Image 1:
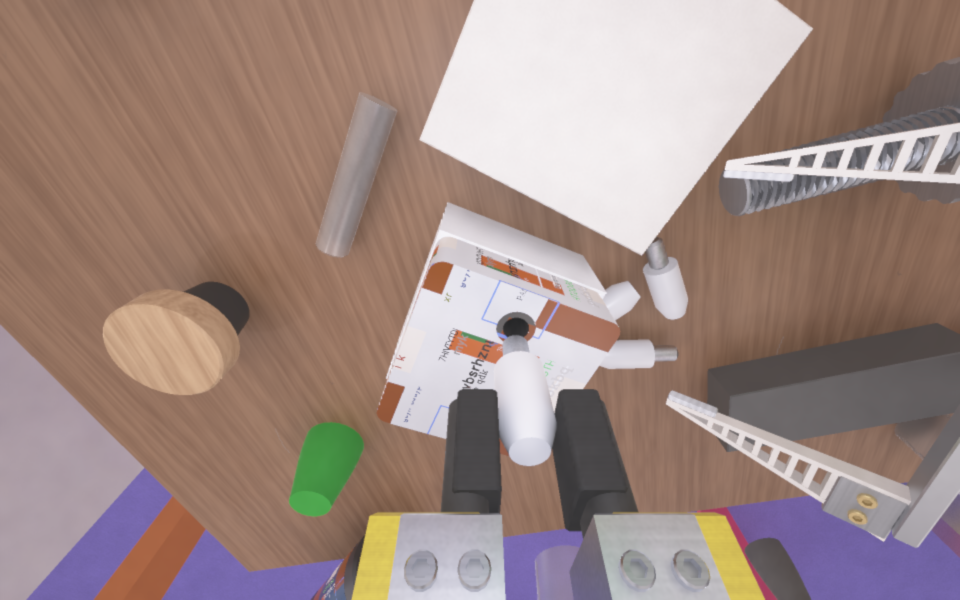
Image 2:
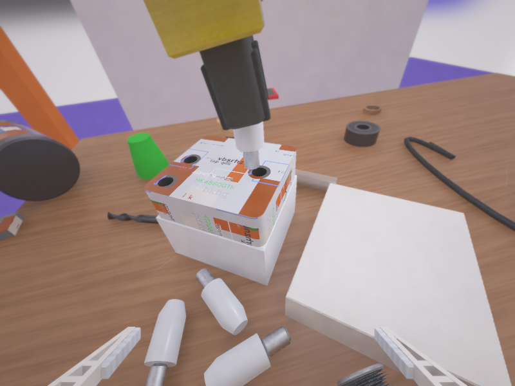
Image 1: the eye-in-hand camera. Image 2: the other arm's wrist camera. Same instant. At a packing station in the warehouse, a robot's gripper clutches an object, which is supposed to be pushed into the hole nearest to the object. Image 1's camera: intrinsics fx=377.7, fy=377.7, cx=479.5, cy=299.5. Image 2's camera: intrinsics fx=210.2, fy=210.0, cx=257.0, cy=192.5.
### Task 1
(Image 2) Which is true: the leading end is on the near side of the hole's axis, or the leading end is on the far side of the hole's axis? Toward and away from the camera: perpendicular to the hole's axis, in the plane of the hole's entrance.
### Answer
far side
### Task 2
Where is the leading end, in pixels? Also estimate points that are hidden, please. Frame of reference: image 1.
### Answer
[514, 343]
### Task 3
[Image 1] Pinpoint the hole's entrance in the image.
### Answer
[515, 328]
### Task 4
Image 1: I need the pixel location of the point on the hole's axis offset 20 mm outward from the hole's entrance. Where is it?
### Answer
[521, 367]
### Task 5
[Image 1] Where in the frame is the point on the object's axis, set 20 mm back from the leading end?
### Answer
[520, 385]
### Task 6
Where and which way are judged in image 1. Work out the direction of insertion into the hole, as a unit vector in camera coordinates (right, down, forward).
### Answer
[0.00, -0.48, 0.88]
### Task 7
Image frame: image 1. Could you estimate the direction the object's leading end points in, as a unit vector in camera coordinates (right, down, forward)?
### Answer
[0.00, -0.48, 0.88]
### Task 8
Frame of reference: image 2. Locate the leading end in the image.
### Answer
[252, 167]
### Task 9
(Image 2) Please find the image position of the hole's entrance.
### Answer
[259, 172]
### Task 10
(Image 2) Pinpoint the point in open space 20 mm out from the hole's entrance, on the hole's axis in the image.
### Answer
[256, 139]
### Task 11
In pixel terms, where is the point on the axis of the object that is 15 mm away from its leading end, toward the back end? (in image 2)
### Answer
[249, 142]
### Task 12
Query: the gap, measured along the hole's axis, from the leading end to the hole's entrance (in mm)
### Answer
3.3
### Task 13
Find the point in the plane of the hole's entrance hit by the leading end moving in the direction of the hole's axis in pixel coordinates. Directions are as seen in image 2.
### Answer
[252, 171]
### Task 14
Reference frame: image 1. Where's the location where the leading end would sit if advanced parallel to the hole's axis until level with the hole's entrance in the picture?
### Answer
[514, 337]
